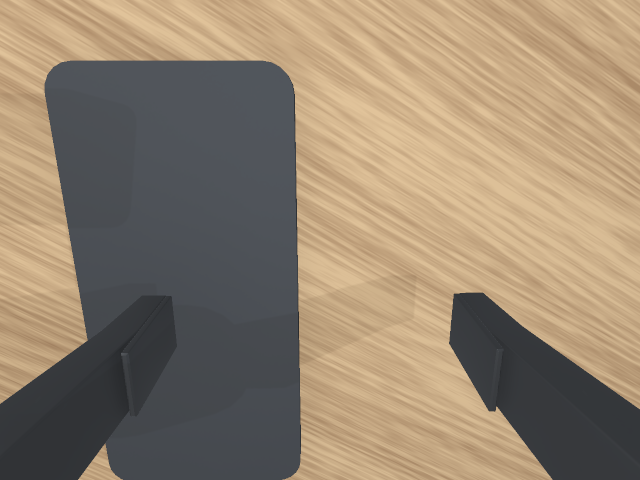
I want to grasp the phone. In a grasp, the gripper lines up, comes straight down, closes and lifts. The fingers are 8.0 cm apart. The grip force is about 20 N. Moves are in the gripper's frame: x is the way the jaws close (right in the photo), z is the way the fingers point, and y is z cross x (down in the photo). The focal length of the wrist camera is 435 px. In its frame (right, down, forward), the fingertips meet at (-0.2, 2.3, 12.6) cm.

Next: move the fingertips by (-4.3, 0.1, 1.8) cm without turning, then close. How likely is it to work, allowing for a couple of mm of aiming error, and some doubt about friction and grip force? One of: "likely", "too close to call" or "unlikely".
likely

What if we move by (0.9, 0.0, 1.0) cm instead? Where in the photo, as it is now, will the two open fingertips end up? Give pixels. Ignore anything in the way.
(212, 305) and (468, 303)

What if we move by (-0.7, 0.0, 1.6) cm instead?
(167, 298) and (414, 296)

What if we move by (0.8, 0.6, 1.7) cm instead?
(216, 314) and (458, 312)

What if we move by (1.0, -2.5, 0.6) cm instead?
(208, 231) and (487, 229)

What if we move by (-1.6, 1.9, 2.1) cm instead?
(151, 344) and (381, 342)
